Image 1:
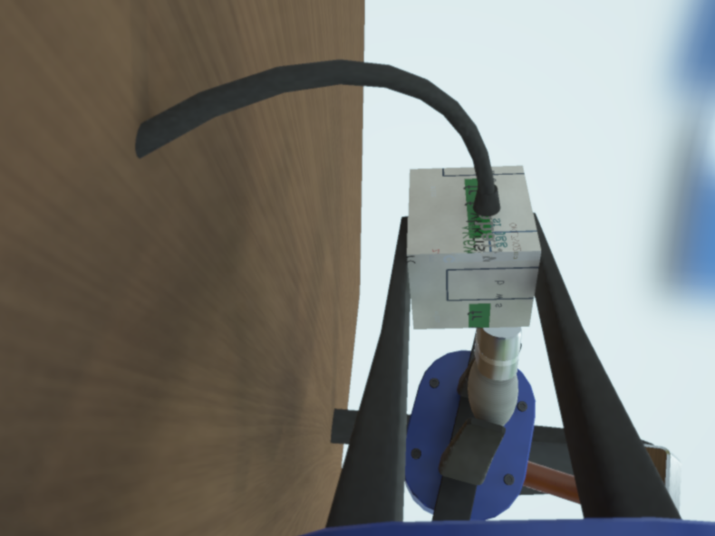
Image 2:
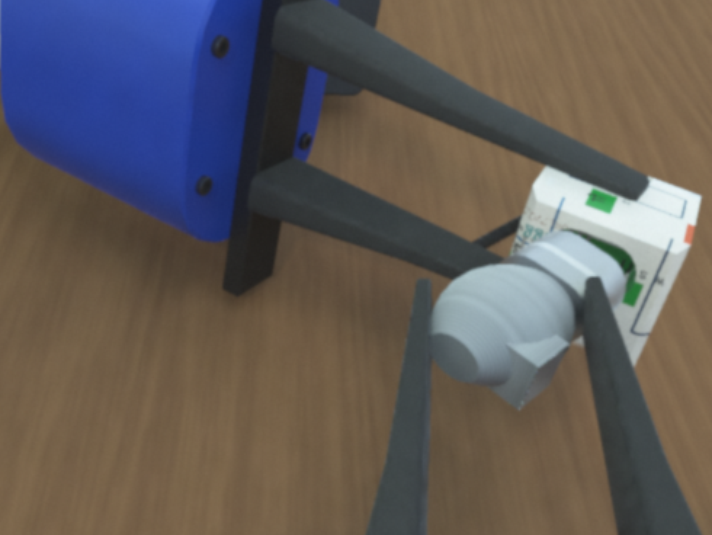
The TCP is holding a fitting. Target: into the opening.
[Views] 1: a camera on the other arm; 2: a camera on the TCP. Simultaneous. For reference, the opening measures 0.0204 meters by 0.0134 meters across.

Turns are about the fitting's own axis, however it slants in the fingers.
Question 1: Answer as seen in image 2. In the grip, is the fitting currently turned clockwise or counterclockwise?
Clockwise

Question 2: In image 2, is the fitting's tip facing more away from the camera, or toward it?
Away

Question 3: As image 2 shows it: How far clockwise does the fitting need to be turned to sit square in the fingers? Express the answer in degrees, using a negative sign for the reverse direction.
-21
